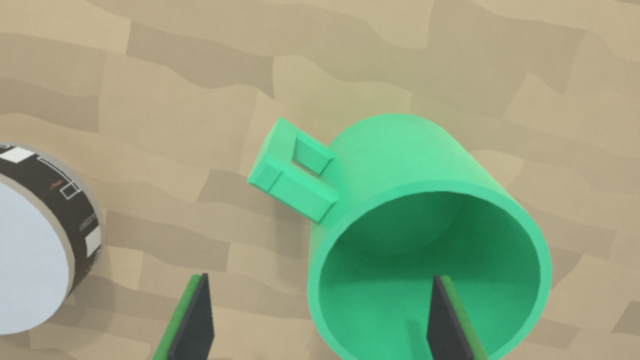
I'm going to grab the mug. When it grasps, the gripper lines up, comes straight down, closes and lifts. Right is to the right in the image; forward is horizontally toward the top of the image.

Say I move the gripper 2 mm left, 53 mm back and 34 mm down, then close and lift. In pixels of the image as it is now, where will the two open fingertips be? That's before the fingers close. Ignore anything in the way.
[237, 356] and [394, 357]

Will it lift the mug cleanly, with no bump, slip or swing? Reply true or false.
false

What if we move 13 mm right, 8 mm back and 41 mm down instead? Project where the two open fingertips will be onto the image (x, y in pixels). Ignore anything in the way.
[271, 255] and [437, 256]

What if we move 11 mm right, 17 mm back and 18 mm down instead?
[260, 312] and [445, 314]
